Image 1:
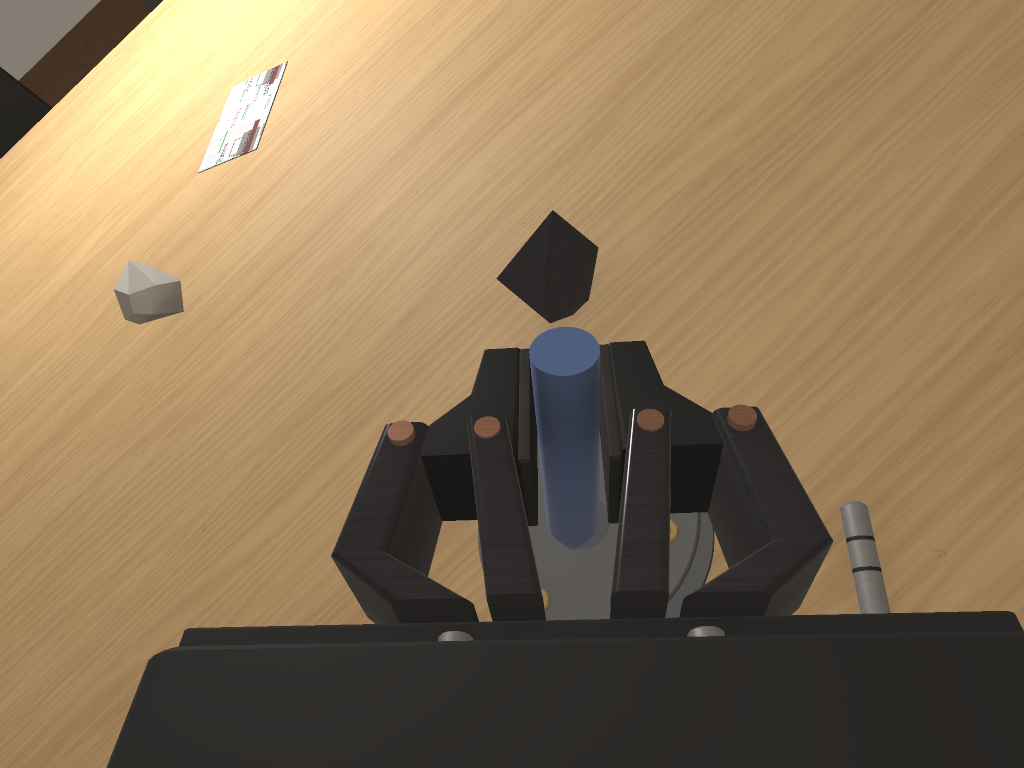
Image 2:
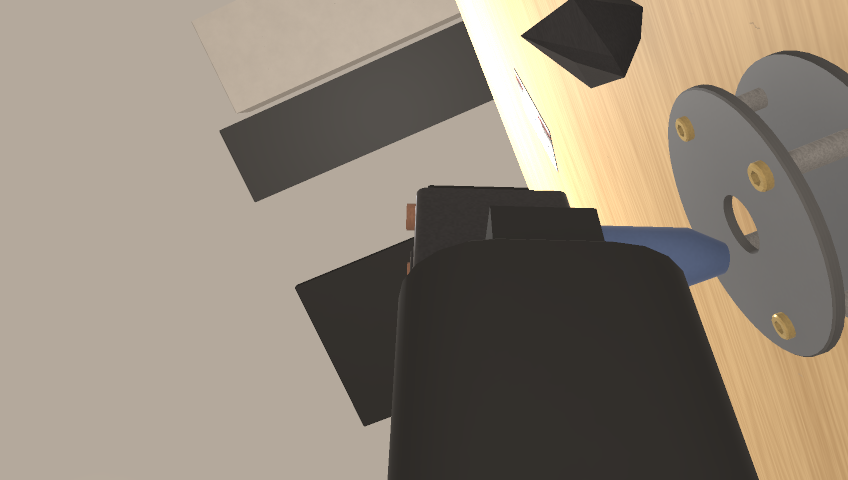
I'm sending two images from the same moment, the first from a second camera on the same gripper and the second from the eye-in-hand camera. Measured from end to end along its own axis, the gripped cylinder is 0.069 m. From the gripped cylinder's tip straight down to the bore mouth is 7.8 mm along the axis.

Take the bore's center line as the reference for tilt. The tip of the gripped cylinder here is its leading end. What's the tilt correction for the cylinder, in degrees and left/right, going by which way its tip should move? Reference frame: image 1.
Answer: 20° right
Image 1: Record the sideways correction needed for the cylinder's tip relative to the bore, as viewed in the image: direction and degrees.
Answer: Right, 20°
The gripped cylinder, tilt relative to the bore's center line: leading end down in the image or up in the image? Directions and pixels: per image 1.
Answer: down
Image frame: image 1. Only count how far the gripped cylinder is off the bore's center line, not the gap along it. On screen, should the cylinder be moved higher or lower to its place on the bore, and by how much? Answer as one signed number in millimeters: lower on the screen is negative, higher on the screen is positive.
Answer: +6.0 mm
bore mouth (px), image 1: (584, 522)
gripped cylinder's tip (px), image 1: (573, 537)
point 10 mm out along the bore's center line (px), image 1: (571, 512)
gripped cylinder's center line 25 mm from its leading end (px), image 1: (571, 482)
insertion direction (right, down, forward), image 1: [0.44, 0.45, 0.78]
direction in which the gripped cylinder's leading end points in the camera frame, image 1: [0.09, 0.68, 0.73]
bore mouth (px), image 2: (740, 224)
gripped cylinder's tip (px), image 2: (721, 258)
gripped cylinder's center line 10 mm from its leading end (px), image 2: (676, 257)
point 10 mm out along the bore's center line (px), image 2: (698, 241)
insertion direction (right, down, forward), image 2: [0.92, -0.38, -0.11]
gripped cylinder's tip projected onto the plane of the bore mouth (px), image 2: (756, 245)
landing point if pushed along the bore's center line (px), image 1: (584, 544)
